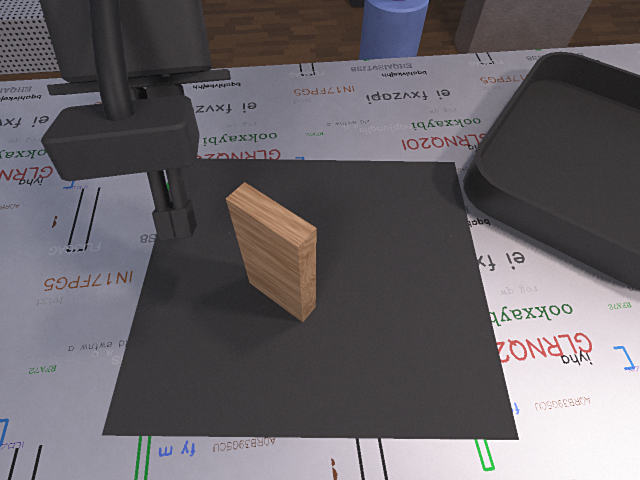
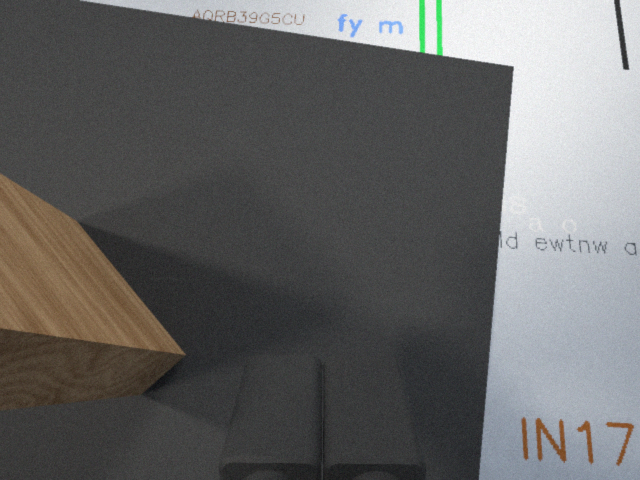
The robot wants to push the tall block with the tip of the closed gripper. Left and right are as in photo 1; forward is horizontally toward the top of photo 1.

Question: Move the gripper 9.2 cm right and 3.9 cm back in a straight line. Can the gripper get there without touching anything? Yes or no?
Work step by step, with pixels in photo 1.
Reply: Path of the gripper's tip: (178, 232) to (305, 282)
Height above the table: 6.7 cm to 6.7 cm
After 3.6 cm, a finger hits the tall block at (238, 242).
Answer: No
